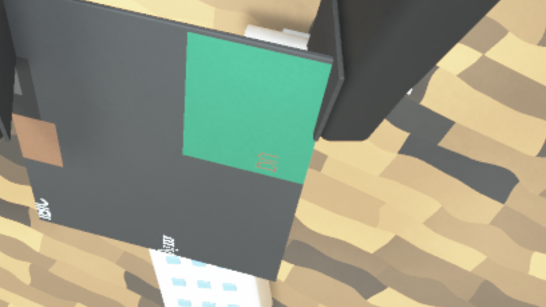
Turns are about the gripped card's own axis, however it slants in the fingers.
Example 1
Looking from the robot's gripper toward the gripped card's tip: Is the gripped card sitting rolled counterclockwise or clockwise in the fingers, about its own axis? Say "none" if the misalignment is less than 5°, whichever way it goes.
clockwise
